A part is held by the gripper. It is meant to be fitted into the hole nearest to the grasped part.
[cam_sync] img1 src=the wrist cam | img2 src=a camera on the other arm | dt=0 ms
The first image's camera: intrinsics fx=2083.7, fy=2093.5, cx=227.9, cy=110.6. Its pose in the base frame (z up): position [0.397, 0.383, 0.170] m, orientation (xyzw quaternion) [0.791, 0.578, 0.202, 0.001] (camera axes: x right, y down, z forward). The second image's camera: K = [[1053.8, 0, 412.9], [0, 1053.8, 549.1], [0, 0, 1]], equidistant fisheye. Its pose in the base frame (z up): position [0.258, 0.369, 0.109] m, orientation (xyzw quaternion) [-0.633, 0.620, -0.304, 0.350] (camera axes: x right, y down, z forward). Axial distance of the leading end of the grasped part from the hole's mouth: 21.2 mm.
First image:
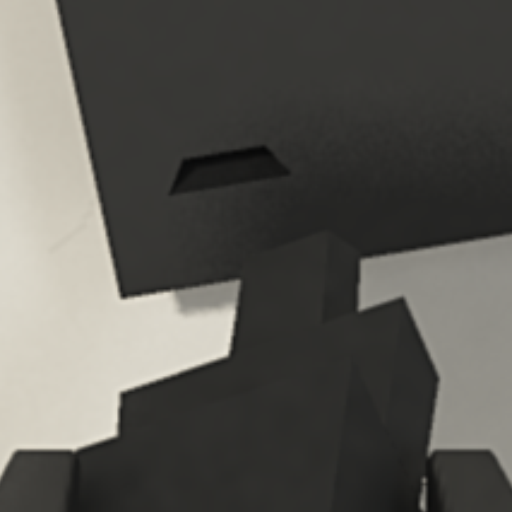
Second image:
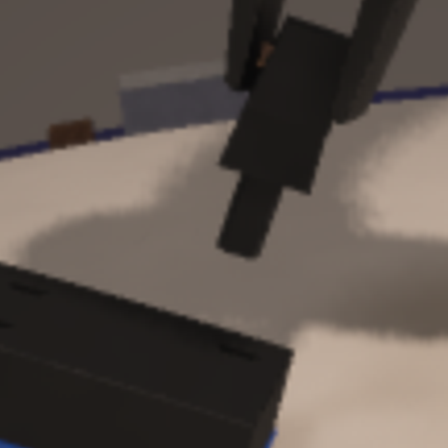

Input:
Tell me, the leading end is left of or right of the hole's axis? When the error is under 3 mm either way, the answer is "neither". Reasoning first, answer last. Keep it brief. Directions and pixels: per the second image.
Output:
Leading end at (237, 253), hole at (238, 353)
Gap along the axis ≈ 21.2 mm
Pushed straight in, it lands at (215, 346)
Its miss has a component of 23.7 px left
Scale that way ≈ 4.85 px/mm
Offset = 23.7 / 4.85 = 4.9 mm
Answer: left
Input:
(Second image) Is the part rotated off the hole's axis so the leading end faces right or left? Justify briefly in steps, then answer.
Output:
Leading end at (237, 253)
30 mm back along its center line: (287, 112)
If it were straight, that would be at (273, 110)
The difference has a component of 14.8 px right
At about 5.38 px/mm, that's 14.8 / 5.38 = 2.8 mm
Its back end leans asin(2.8 / 30) = 5° that way, so its leading end points left
Answer: left
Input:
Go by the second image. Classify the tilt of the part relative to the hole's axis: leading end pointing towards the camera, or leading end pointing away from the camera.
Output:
towards
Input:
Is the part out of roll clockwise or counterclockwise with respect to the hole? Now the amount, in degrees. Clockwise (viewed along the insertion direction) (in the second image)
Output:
13° counterclockwise
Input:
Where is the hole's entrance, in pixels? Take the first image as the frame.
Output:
(226, 168)
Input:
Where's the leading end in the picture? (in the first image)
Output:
(292, 257)
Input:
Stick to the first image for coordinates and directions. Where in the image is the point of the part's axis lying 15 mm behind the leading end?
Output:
(280, 370)
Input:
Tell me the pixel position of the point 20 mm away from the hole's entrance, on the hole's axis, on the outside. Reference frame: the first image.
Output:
(222, 268)
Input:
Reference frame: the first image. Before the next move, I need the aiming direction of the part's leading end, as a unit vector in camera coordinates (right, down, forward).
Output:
[0.08, -0.39, 0.92]
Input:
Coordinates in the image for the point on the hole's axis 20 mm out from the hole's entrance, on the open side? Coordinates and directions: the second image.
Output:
(259, 265)
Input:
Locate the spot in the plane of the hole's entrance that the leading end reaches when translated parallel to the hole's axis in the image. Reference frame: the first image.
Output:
(288, 152)
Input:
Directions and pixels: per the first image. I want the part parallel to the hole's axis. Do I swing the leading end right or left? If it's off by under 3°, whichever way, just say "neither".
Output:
left
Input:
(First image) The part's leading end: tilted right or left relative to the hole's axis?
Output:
right
